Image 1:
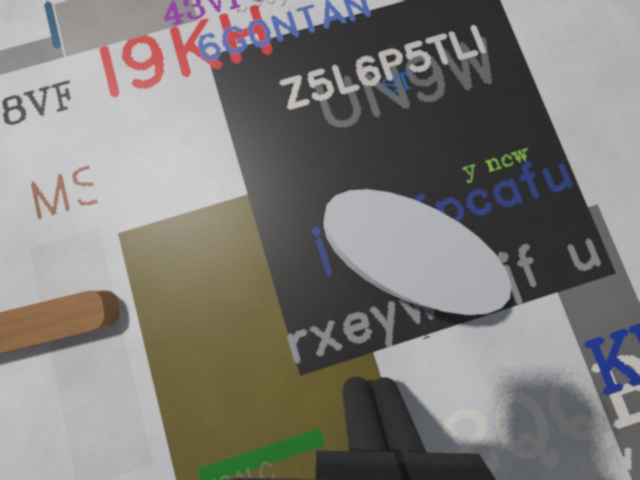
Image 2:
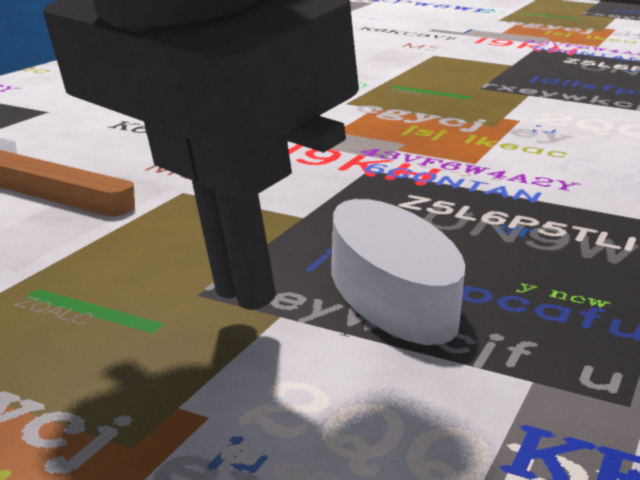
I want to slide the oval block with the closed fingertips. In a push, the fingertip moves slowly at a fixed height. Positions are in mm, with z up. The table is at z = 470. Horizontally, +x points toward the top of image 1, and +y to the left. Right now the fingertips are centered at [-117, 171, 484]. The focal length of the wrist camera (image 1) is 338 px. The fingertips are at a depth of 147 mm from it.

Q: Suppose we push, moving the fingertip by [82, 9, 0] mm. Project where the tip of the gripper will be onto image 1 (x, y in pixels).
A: [347, 207]

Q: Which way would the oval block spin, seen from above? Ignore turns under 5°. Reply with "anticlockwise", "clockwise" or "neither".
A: clockwise
